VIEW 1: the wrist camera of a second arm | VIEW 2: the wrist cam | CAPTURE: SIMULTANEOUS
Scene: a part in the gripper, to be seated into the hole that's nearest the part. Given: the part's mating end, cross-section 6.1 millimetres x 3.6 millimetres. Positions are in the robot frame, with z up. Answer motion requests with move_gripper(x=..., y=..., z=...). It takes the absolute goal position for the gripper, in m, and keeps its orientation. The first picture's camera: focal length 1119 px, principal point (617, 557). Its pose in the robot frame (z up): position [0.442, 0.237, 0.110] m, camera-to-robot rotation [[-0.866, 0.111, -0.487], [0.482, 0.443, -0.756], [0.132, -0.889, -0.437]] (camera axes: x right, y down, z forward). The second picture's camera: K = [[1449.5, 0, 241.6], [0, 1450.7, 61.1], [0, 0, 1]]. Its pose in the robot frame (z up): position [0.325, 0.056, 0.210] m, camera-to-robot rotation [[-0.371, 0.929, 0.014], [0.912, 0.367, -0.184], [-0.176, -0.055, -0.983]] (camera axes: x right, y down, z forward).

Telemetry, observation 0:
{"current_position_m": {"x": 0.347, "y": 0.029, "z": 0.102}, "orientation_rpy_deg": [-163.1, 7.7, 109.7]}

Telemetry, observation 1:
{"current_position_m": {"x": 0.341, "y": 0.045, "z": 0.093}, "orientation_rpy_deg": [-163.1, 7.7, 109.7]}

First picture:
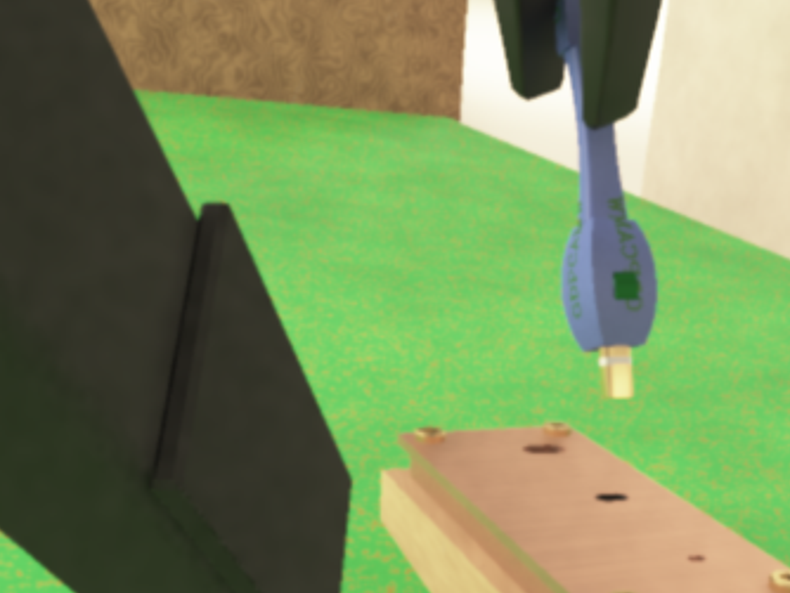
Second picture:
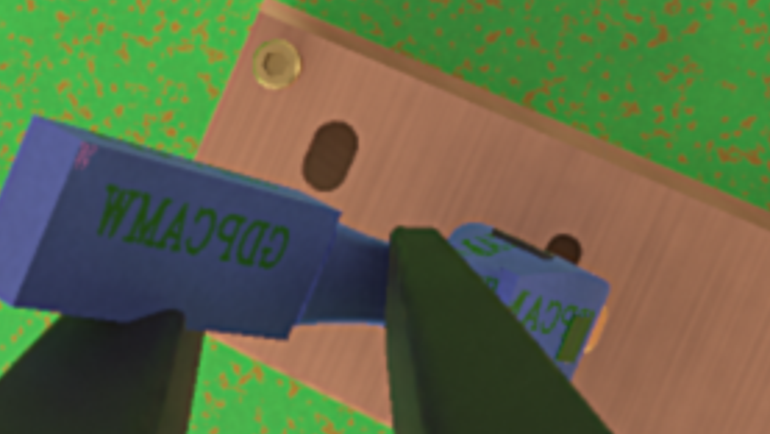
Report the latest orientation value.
[-163.1, 7.7, 109.7]
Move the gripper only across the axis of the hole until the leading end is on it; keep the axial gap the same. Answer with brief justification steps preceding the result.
Now at {"x": 0.341, "y": 0.045, "z": 0.093}
Move by {"x": -0.004, "y": -0.006, "z": 0.000}
x: 0.341 - 0.004 = 0.337
y: 0.045 - 0.006 = 0.039
z: 0.093 + 0.000 = 0.093
So: move_gripper(x=0.337, y=0.039, z=0.093)
